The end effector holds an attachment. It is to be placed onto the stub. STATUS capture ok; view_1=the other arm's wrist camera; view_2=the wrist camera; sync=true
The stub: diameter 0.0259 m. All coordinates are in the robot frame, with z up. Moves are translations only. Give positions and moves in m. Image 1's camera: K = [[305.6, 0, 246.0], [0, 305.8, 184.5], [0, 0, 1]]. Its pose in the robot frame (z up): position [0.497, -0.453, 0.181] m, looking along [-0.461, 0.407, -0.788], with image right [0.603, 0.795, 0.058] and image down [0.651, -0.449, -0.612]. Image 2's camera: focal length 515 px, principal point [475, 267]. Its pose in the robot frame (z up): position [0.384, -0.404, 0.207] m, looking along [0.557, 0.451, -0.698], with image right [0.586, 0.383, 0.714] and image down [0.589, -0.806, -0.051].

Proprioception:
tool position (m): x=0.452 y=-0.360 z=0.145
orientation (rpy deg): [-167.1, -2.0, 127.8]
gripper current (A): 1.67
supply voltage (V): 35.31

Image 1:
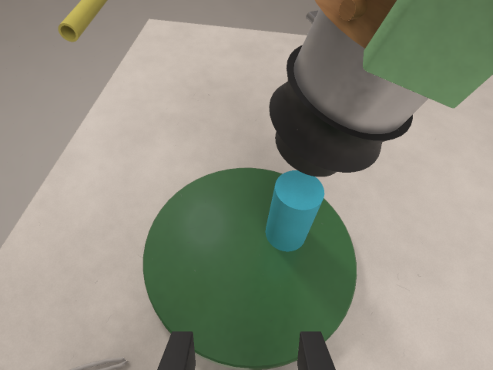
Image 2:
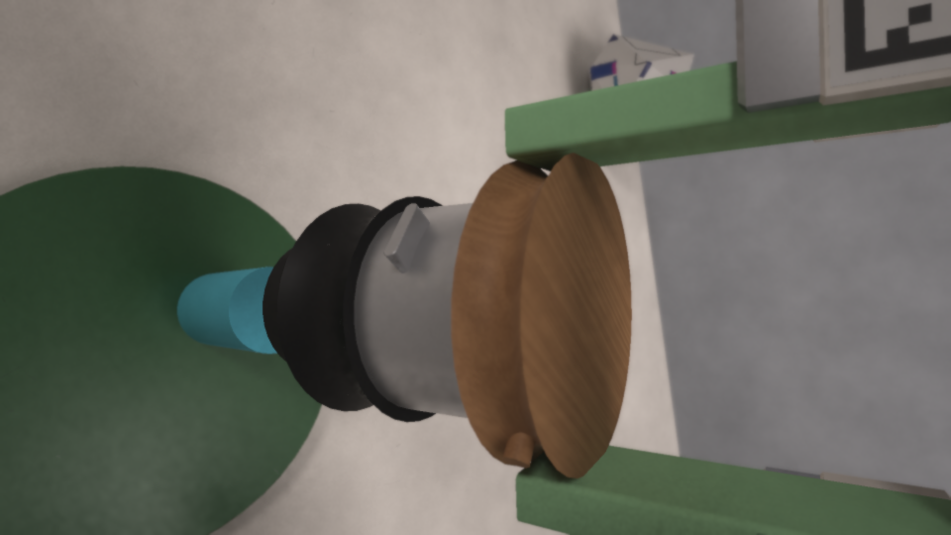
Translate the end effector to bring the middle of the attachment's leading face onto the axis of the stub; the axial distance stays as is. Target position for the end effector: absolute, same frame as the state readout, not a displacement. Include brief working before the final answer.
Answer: Now at x=0.452 y=-0.360 z=0.145
Move by x=0.002 y=0.000 z=0.000
x: 0.452 + 0.002 = 0.454
y: -0.360 + 0.000 = -0.360
z: 0.145 + 0.000 = 0.145
Final answer: x=0.454 y=-0.360 z=0.145
